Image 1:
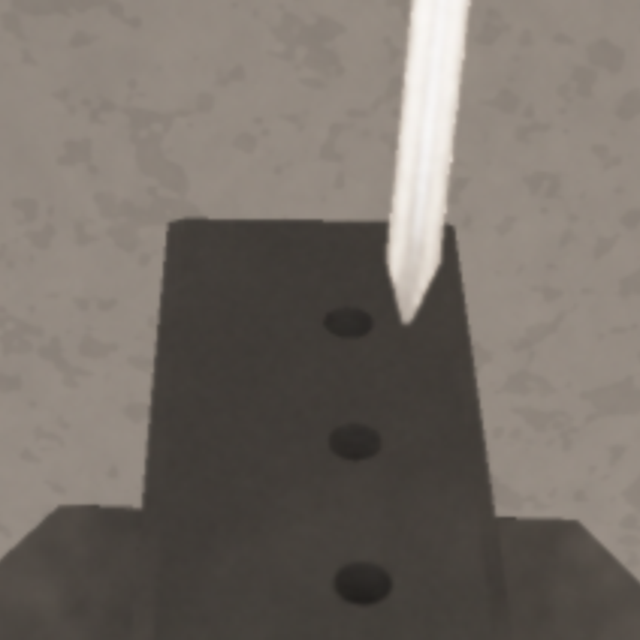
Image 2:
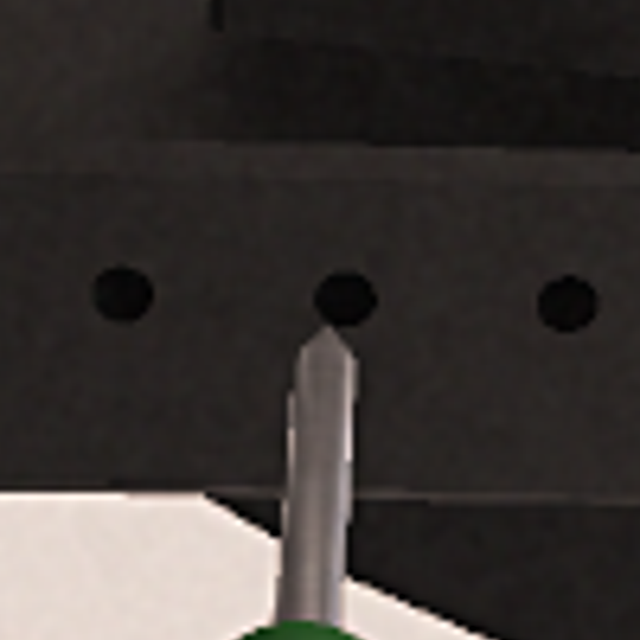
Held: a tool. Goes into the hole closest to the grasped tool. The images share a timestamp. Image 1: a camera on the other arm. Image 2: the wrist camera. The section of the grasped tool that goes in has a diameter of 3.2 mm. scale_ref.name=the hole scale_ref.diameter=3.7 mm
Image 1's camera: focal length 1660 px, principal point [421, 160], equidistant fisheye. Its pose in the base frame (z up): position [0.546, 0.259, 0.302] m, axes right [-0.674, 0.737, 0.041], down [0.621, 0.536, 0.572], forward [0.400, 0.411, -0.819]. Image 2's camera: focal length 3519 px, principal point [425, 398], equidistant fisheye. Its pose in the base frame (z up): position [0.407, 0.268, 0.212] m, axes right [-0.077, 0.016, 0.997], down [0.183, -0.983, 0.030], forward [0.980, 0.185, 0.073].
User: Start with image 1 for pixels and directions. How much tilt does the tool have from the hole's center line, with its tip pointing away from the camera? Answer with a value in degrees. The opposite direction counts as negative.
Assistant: -2
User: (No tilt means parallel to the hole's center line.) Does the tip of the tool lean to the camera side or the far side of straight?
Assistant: It leans to the camera side, by 2°.
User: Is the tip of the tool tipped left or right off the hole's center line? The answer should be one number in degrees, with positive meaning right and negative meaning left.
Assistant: -2
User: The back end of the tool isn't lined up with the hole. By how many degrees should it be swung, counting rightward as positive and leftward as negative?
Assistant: -2°
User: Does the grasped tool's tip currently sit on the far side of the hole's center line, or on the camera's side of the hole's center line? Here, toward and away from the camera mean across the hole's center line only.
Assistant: Far side
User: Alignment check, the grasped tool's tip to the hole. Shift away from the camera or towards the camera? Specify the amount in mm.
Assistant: Towards, 1 mm
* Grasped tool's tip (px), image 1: [406, 321]
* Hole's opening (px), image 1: [354, 441]
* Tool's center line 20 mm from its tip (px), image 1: [435, 46]
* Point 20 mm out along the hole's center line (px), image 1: [367, 198]
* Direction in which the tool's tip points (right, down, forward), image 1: [-0.09, 0.85, 0.52]
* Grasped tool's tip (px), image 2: [327, 329]
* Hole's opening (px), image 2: [345, 299]
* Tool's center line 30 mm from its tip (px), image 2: [308, 600]
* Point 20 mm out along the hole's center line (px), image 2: [346, 469]
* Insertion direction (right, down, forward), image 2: [-0.02, -0.47, 0.88]
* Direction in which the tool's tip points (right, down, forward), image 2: [0.01, -0.44, 0.90]
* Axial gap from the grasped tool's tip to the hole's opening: 10 mm
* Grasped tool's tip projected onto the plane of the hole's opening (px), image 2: [328, 252]
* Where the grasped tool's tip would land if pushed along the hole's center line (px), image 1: [398, 431]
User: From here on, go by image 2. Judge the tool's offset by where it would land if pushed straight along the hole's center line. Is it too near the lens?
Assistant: Yes
